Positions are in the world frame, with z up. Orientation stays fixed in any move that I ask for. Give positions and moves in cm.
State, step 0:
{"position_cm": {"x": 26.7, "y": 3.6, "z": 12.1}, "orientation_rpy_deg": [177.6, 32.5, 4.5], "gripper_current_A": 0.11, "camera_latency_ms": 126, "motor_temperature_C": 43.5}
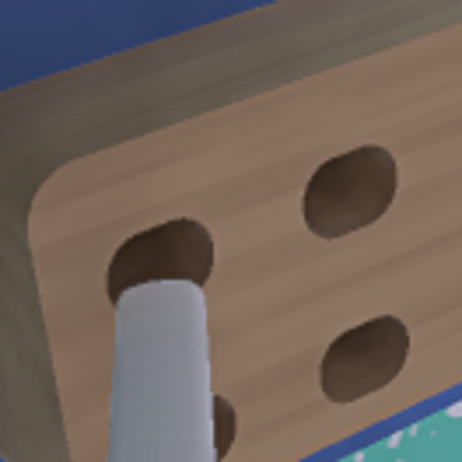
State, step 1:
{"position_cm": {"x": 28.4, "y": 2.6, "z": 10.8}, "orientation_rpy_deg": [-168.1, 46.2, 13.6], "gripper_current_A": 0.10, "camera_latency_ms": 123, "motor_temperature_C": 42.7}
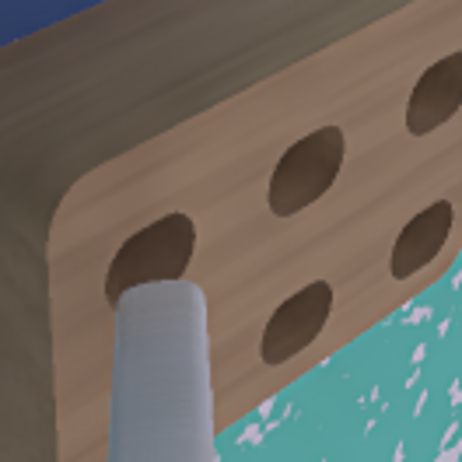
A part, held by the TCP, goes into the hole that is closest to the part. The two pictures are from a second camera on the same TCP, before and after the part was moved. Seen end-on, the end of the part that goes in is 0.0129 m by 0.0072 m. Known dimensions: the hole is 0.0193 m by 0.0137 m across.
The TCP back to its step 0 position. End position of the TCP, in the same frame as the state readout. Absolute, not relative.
{"x": 26.7, "y": 3.6, "z": 12.1}

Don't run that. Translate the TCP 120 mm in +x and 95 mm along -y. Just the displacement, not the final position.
{"x": 12.0, "y": -9.5, "z": 0.0}
